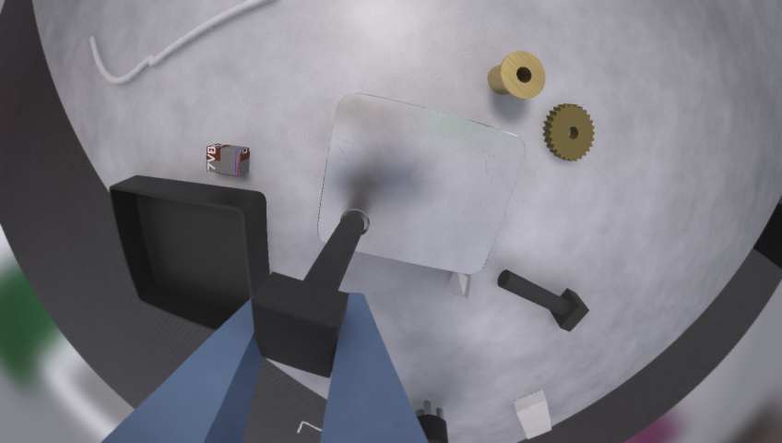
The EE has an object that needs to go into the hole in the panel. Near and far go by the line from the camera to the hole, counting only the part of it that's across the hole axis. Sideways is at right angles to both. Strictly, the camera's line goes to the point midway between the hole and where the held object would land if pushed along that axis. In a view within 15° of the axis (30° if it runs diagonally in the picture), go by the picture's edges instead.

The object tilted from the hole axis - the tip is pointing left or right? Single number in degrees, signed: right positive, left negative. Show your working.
Tip at (352, 224)
50 mm back along its center line: (321, 284)
If it were straight, that would be at (329, 285)
The difference has a component of 7.8 px left
At about 3.03 px/mm, that's 7.8 / 3.03 = 2.6 mm
Its rear end leans asin(2.6 / 50) = 3° that way, so its tip points right
=> 3
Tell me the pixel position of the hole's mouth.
(354, 222)
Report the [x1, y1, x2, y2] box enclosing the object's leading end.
[340, 213, 364, 235]
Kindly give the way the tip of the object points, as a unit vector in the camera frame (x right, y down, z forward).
[0.09, -0.39, 0.92]
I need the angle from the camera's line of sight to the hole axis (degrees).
25
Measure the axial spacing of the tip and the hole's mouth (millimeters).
2.1
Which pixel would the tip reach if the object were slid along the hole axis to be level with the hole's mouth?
(353, 223)
